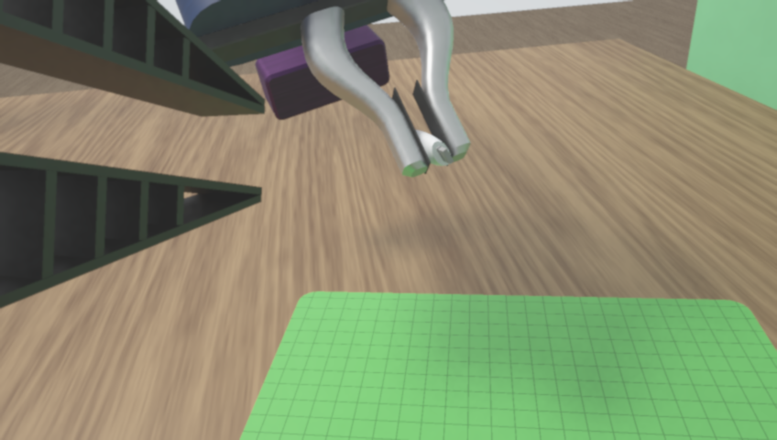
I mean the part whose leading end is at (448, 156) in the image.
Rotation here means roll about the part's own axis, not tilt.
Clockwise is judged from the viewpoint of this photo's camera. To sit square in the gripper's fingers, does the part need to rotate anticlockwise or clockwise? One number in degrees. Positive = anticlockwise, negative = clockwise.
-16

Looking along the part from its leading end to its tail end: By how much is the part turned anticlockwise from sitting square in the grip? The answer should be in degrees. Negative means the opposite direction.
16

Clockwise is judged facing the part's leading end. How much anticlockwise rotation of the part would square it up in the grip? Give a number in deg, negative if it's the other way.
-16

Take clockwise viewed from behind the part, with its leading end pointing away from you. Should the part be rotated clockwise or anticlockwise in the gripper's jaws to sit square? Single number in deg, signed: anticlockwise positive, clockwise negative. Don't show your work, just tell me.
16
